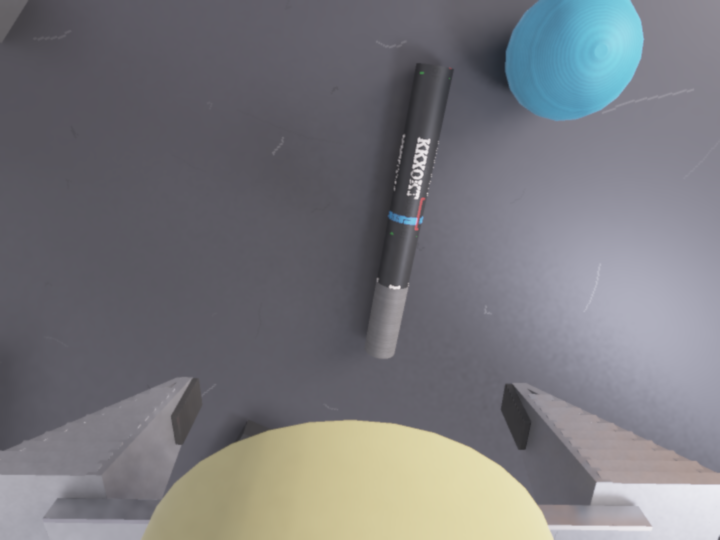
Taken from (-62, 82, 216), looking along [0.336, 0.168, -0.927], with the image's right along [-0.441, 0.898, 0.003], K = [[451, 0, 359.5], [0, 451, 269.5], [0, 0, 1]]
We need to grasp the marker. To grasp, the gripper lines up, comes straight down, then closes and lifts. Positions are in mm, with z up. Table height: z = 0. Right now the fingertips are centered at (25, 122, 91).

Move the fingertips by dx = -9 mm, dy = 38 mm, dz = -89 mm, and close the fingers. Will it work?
Yes

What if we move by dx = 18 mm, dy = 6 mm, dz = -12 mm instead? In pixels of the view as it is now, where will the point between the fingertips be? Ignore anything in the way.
(346, 415)

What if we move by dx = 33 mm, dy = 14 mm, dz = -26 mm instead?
(348, 425)

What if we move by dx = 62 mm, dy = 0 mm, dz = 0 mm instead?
(281, 514)
